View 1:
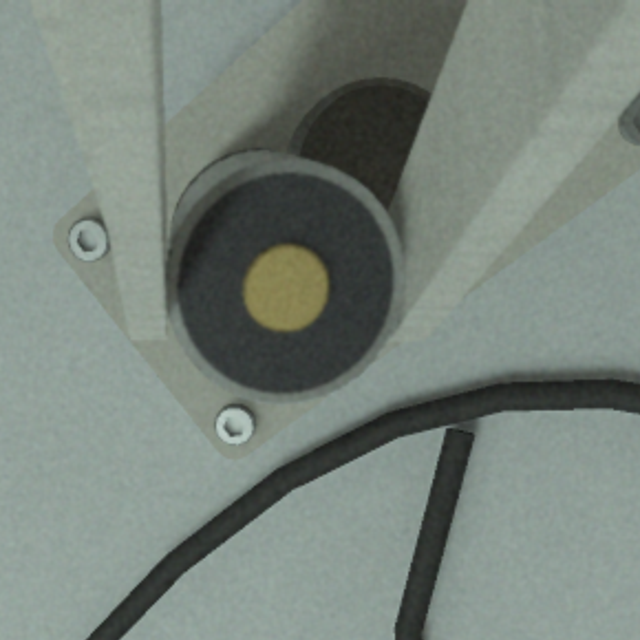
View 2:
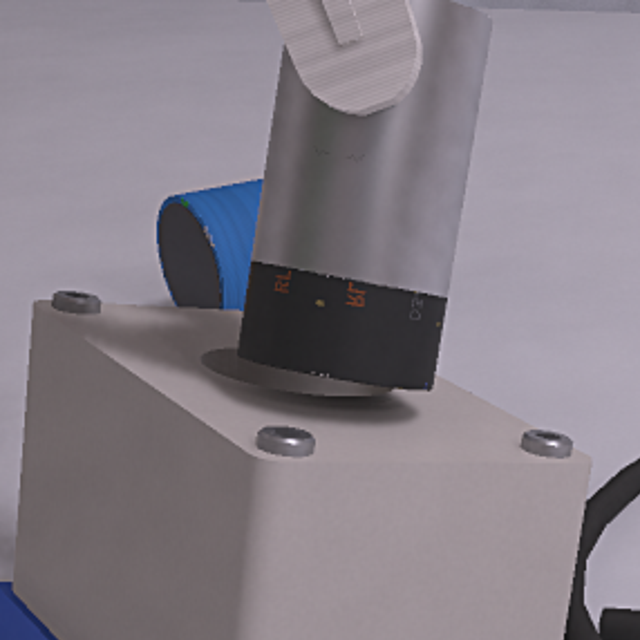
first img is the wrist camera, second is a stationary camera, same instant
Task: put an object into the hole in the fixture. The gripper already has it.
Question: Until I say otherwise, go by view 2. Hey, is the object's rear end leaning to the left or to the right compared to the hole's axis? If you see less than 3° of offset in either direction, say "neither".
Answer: neither
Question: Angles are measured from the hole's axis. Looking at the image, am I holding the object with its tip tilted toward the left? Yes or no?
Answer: Yes
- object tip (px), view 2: [335, 374]
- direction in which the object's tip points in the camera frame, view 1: [-0.01, -0.38, 0.93]
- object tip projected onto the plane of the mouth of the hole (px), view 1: [258, 237]
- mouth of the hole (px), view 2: [299, 371]
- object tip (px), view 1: [255, 240]
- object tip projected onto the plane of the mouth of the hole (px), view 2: [331, 405]
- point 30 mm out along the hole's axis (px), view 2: [323, 160]
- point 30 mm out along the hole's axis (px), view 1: [372, 189]
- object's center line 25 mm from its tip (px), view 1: [267, 259]
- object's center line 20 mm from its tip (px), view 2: [358, 226]
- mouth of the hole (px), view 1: [374, 178]
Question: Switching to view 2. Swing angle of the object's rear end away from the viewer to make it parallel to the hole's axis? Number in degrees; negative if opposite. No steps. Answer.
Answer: -10
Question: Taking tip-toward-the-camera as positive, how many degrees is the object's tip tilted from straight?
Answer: 10 degrees
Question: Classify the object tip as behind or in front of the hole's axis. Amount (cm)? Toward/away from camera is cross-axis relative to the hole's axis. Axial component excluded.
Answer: 1.87 cm in front
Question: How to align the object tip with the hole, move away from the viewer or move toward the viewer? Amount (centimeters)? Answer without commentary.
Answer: 1.87 cm away
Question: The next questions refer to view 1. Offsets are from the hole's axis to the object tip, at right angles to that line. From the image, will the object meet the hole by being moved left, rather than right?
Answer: No
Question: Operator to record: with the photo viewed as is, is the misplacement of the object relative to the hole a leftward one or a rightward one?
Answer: Leftward
